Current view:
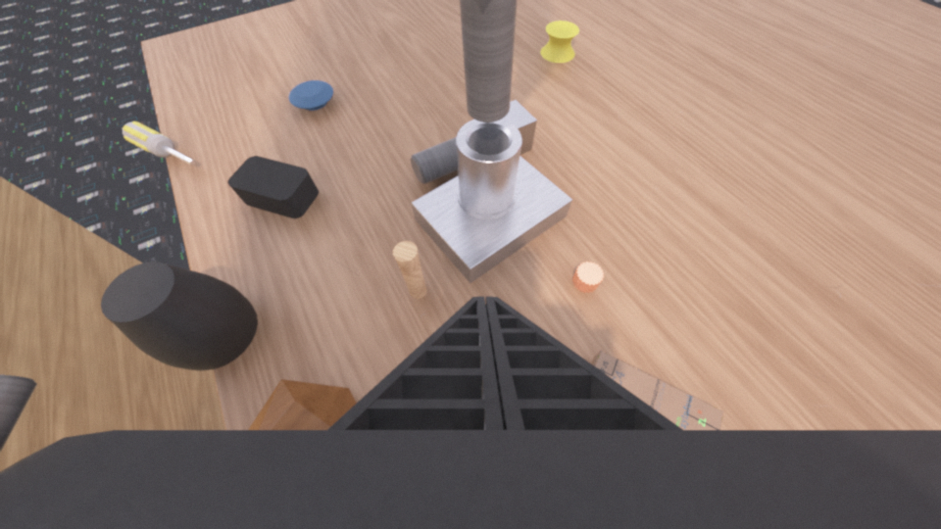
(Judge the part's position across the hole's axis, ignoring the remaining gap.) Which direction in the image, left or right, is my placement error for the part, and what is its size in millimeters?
Left, 1.2 mm
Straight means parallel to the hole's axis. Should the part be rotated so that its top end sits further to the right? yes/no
yes
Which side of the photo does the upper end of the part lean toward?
The left.
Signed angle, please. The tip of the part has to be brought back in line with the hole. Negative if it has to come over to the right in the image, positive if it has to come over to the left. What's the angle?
2°
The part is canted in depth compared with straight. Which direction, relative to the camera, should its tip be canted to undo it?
Toward the camera
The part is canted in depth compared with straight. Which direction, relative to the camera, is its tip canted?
Away from the camera
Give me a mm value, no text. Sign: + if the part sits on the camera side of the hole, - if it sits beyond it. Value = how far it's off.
-4.2
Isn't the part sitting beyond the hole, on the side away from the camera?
Yes
